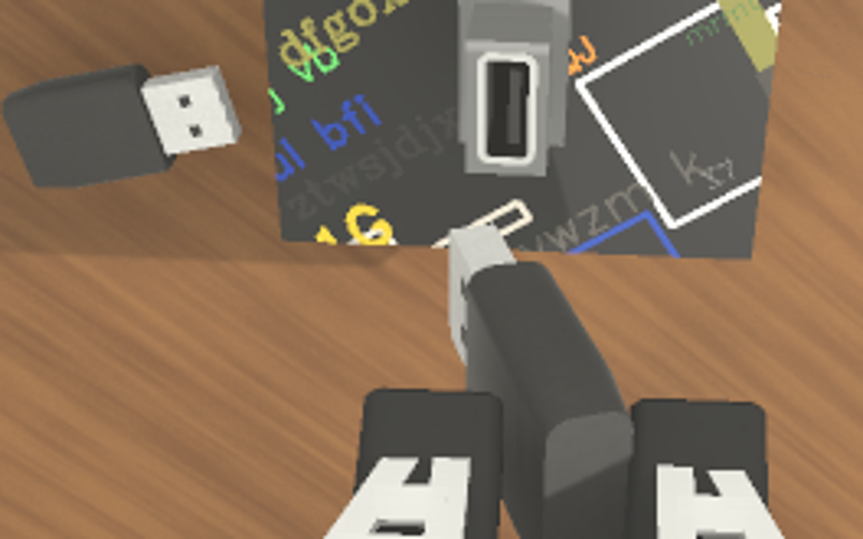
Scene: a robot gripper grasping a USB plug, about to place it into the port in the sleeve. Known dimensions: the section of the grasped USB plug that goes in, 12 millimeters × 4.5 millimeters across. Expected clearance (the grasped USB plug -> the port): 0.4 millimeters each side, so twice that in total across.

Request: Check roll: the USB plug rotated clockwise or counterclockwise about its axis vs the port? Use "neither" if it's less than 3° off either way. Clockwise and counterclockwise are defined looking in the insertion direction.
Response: neither
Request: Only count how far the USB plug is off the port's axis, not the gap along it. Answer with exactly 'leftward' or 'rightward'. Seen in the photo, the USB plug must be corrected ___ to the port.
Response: rightward
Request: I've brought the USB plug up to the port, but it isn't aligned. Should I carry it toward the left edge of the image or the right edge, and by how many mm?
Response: The right edge, 0.9 mm
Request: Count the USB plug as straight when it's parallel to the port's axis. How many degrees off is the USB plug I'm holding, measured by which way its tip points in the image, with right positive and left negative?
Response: -19°
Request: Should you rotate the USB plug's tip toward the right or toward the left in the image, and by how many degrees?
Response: Toward the right, 19°
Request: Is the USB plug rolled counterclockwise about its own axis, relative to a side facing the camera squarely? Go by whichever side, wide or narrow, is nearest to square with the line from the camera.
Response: no
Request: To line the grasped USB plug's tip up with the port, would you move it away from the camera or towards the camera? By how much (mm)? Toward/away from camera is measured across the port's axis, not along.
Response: 0.4 mm away
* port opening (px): (506,109)
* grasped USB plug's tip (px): (472,280)
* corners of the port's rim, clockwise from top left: (485,59), (529,61), (527,158), (484,156)
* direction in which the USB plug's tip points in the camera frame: [-0.34, -0.49, 0.80]
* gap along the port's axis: 41.3 mm
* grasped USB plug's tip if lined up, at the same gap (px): (481,285)
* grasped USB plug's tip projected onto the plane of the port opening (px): (499,105)
